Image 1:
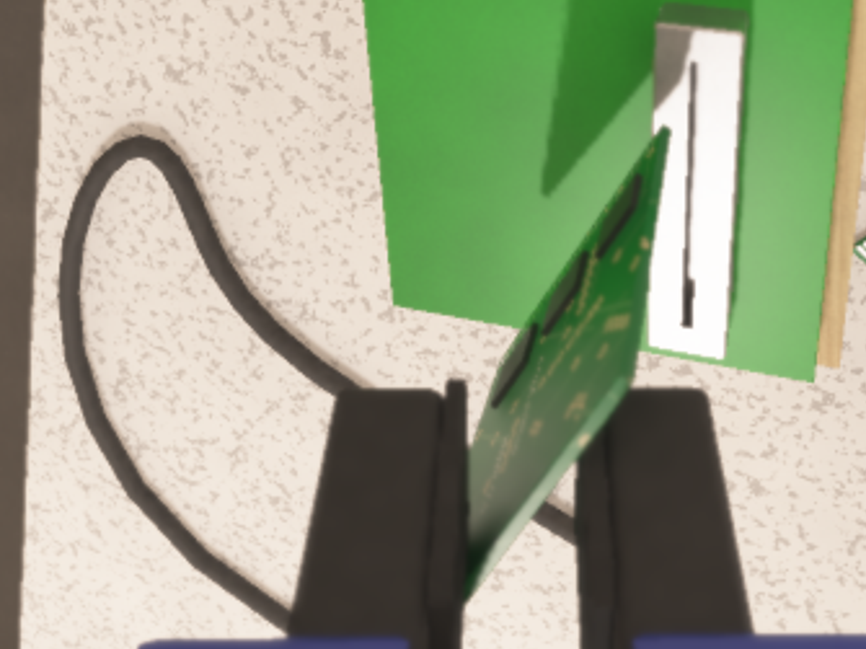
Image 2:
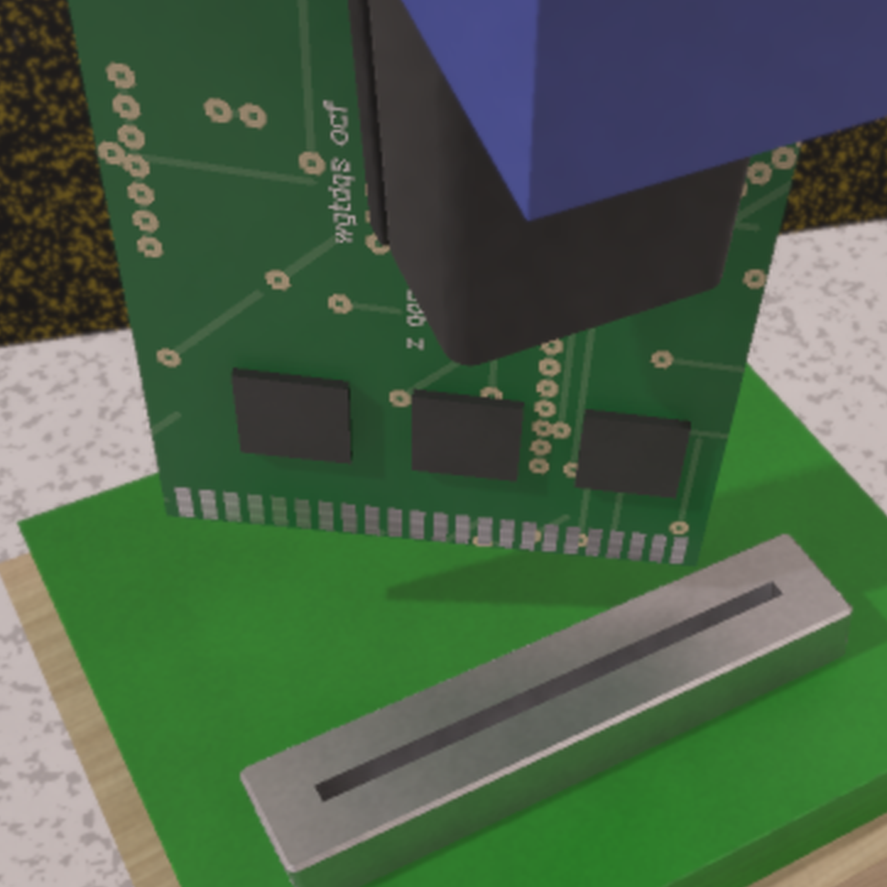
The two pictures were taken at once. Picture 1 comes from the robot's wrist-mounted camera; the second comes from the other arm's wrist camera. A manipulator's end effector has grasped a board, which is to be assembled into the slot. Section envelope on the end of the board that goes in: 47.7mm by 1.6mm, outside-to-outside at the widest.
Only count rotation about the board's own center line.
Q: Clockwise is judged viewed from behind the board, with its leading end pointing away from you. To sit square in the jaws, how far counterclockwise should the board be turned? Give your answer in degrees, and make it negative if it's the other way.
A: 29
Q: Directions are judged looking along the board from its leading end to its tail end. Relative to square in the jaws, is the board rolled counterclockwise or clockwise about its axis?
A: Counterclockwise
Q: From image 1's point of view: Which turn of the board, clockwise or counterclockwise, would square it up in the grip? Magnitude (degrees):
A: 29° counterclockwise
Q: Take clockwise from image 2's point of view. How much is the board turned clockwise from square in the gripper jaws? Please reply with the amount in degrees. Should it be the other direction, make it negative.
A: 29
